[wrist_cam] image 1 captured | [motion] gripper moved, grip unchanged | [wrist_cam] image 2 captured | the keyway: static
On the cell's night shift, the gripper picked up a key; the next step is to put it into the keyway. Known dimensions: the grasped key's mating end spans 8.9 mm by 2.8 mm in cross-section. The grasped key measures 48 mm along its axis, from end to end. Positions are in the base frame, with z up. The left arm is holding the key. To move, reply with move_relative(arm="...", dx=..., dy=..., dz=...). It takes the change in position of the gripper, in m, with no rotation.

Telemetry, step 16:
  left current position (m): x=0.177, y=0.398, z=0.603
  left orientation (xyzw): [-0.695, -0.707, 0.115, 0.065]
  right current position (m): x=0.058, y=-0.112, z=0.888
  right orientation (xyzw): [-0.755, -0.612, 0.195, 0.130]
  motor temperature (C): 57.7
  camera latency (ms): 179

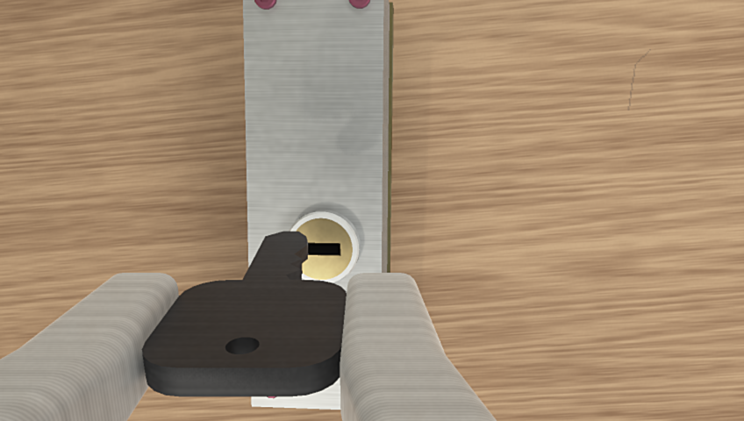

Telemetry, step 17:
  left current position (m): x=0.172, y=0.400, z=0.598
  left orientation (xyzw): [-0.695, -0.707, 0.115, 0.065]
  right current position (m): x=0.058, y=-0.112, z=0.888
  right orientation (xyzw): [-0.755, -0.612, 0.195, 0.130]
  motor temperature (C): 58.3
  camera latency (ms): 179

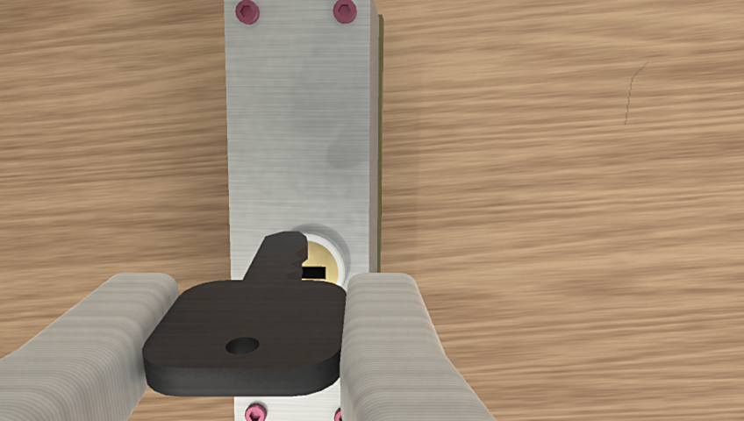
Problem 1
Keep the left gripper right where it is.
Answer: move_relative(arm="left", dx=0.000, dy=0.000, dz=0.000)
